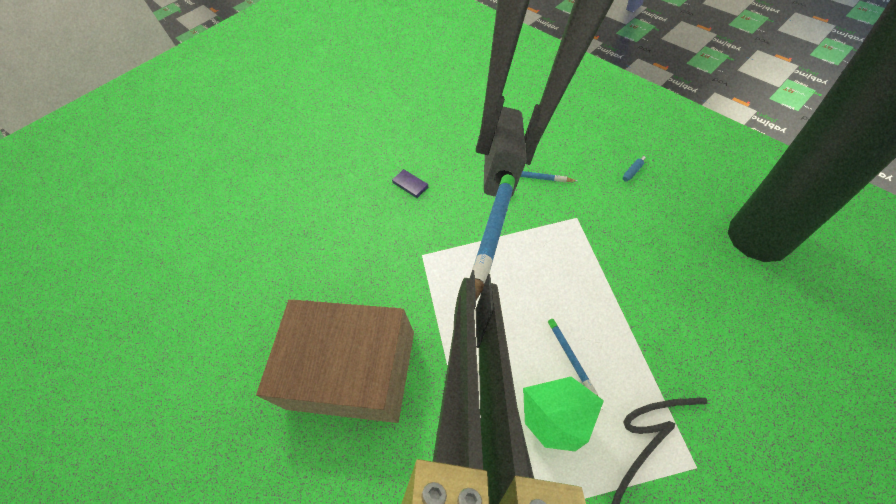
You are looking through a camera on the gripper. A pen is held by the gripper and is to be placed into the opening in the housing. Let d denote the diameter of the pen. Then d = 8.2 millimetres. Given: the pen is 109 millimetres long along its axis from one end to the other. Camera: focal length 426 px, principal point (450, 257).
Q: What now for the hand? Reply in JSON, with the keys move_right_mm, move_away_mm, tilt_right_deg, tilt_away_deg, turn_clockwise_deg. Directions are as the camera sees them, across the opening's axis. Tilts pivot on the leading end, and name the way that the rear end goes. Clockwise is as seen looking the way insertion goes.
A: {"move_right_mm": -2.7, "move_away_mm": 5.9, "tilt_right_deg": 10, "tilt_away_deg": 5, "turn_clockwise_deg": 0}
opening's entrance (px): (503, 178)
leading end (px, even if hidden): (508, 179)
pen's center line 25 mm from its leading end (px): (501, 202)
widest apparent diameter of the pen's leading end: 10 px
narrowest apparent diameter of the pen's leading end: 9 px
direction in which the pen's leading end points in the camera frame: [0.25, -0.63, 0.73]
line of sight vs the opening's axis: 34°
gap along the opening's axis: 10.6 mm
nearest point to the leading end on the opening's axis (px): (504, 188)
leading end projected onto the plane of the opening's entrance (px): (508, 170)
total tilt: 11°
